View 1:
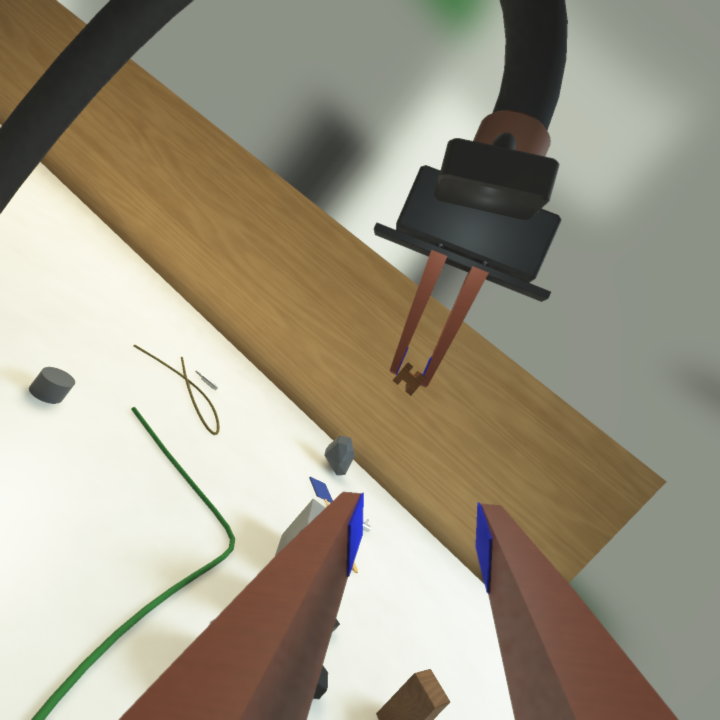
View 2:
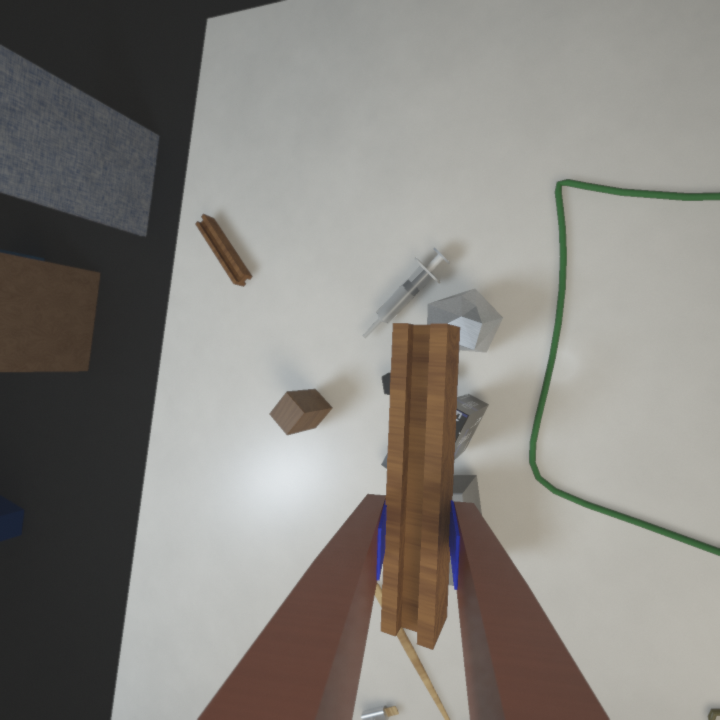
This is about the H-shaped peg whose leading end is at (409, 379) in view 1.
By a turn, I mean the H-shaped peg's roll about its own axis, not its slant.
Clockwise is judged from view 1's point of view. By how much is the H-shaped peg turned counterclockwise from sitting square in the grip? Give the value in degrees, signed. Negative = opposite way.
-16.8
